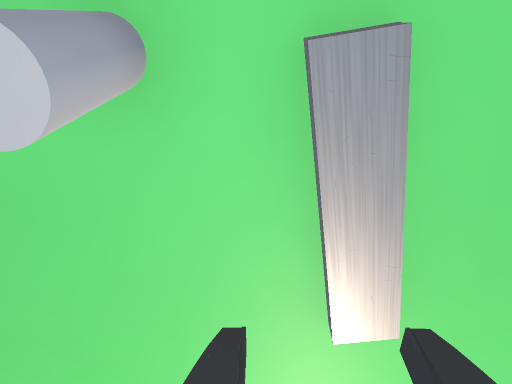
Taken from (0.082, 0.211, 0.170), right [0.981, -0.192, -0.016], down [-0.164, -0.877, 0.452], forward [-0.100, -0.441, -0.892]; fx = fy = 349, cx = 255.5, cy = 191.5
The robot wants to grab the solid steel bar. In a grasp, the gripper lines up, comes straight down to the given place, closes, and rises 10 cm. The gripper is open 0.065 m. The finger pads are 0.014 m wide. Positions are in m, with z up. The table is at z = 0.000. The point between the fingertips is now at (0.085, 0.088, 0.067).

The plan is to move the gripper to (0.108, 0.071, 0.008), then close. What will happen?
It swings in the fingers, since they grip too far from its center of mass.
